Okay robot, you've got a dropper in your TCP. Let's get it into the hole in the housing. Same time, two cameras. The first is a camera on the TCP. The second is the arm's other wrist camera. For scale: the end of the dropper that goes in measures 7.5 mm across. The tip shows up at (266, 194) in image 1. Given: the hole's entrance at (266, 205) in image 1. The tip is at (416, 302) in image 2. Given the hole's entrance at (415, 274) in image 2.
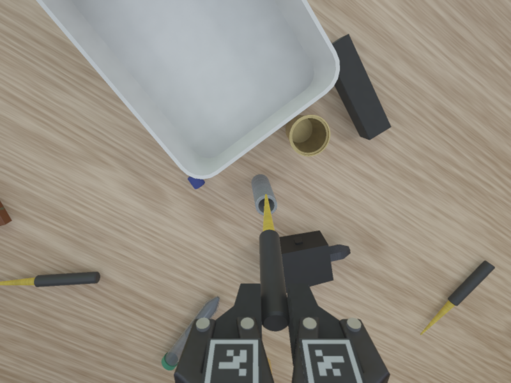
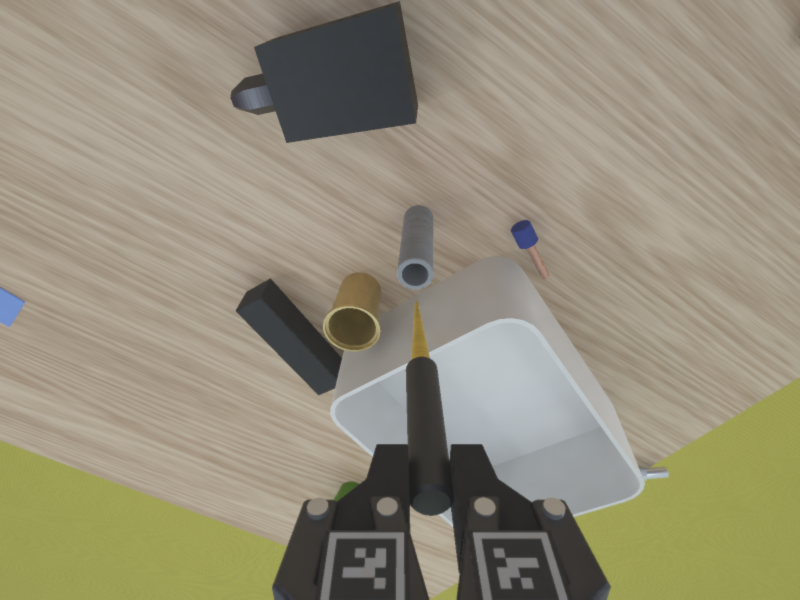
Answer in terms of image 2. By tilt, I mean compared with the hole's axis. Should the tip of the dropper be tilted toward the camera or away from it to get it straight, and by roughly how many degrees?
Toward the camera, 8.2°
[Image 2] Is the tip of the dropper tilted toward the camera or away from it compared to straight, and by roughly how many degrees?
Away from the camera, 8.2°
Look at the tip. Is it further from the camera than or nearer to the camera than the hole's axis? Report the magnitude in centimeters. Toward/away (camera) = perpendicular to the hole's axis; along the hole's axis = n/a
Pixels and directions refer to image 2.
1.06 cm further
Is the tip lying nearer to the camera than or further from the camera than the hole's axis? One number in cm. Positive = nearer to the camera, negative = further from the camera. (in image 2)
-1.06
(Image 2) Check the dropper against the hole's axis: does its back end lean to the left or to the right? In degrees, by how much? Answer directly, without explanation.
3.3° right
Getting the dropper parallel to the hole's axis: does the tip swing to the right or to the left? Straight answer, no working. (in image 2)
right
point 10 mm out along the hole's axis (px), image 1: (267, 210)
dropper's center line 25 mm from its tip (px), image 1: (267, 213)
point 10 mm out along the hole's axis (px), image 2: (414, 287)
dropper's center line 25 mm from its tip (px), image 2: (418, 331)
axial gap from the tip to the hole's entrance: 0.63 cm
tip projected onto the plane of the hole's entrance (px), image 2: (416, 294)
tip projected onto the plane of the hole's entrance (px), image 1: (265, 191)
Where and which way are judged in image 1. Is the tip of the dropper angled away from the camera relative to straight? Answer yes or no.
no
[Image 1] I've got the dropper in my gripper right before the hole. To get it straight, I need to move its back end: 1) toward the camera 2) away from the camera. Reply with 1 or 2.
1
